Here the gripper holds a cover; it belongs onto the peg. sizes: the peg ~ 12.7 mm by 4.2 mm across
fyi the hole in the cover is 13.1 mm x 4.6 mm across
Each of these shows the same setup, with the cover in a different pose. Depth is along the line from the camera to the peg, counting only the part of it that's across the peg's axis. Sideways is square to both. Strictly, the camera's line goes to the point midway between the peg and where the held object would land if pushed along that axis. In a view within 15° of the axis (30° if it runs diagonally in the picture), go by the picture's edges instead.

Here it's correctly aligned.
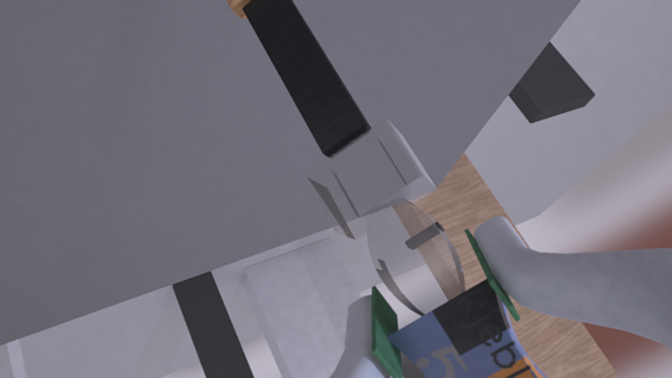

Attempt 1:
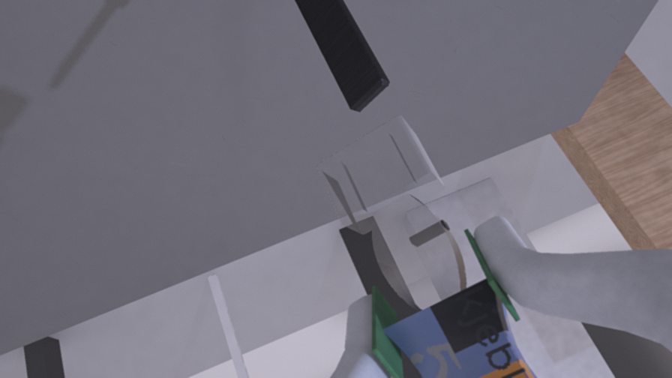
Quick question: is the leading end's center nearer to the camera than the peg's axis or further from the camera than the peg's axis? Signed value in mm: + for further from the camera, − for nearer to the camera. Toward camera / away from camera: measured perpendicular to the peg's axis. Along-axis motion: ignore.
-11.4
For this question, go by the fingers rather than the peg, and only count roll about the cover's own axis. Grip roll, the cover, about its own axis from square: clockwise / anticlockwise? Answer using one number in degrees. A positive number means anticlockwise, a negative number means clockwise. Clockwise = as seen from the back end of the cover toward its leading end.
0
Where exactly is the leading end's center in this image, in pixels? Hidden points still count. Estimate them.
[367, 149]
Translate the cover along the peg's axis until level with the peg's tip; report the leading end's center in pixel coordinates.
[336, 89]

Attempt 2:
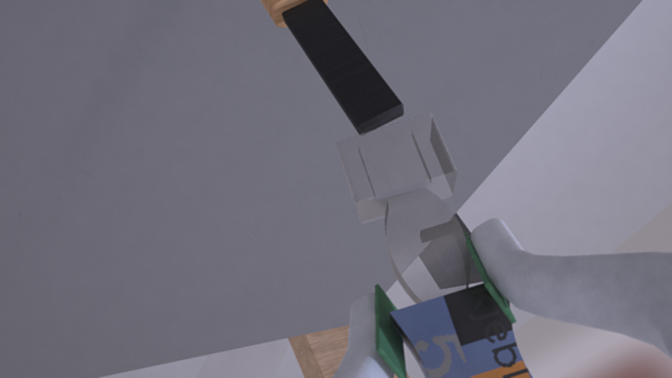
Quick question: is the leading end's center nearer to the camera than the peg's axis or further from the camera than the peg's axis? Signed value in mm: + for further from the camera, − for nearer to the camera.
-2.0
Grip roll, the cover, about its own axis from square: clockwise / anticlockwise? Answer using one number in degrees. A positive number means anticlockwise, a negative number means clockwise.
-19
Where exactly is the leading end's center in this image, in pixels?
[385, 141]
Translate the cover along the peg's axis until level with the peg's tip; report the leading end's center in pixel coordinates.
[372, 123]

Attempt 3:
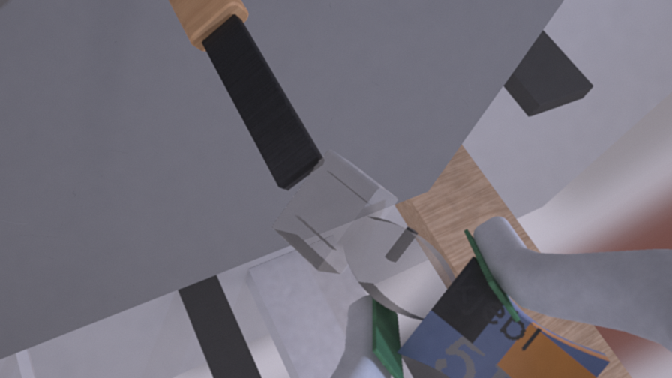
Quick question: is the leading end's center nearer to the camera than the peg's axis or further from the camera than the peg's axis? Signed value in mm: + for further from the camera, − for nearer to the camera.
0.0
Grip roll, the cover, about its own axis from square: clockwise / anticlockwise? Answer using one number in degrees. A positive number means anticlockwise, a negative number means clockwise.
+2
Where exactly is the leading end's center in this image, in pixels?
[312, 193]
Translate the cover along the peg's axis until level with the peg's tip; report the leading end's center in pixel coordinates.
[303, 177]

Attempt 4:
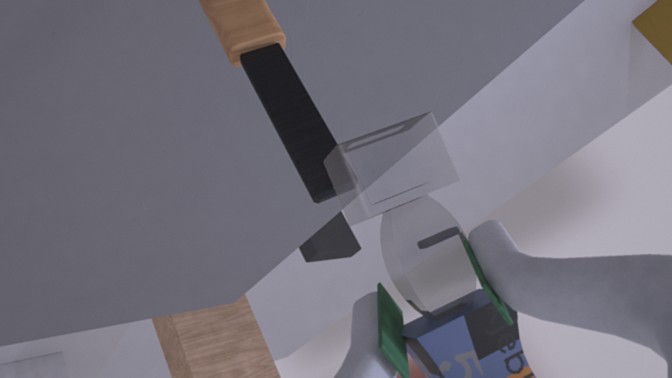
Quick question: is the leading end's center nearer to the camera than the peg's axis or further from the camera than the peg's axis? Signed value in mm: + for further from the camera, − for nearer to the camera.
-23.6
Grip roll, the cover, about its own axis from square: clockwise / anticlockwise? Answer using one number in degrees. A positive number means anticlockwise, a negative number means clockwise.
-30
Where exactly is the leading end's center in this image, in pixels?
[376, 136]
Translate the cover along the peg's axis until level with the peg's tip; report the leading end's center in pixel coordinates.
[370, 128]

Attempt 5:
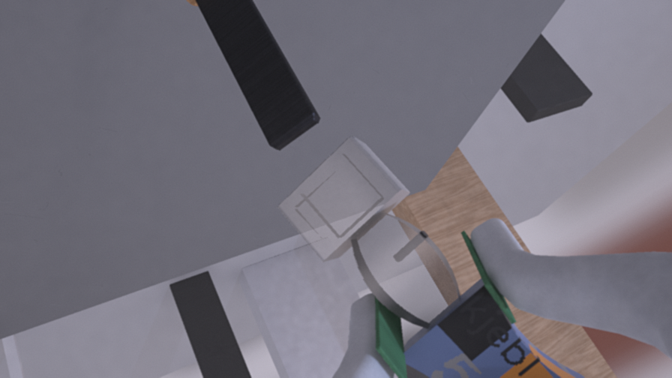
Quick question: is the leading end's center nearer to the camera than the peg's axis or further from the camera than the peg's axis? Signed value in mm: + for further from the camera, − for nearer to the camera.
+4.3
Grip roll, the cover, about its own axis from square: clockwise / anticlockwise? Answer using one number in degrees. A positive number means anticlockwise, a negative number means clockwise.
-1
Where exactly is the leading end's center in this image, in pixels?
[322, 173]
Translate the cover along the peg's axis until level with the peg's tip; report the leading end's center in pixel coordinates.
[304, 141]

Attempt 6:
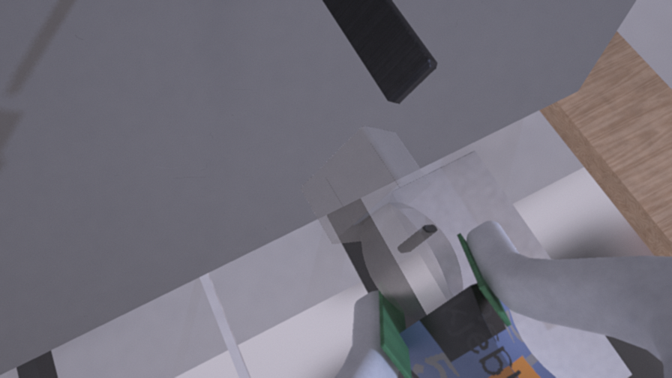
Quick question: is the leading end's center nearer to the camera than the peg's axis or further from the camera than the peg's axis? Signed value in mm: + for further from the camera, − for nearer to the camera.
+9.7
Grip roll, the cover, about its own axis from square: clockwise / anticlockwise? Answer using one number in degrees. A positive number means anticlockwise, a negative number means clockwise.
+17
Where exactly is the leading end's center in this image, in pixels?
[347, 159]
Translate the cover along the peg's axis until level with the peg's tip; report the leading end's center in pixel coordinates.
[344, 154]

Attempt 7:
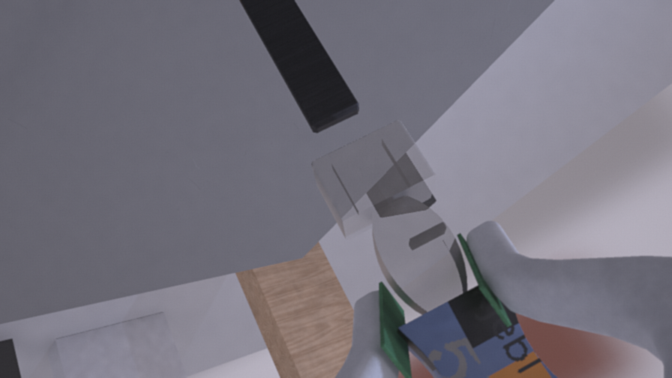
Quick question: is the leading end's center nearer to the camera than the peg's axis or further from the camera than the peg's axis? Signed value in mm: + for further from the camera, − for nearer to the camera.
+0.1
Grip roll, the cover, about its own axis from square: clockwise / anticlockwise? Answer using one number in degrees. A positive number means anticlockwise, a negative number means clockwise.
-21
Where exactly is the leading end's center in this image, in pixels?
[356, 153]
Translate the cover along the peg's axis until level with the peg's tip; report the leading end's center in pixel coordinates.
[337, 121]
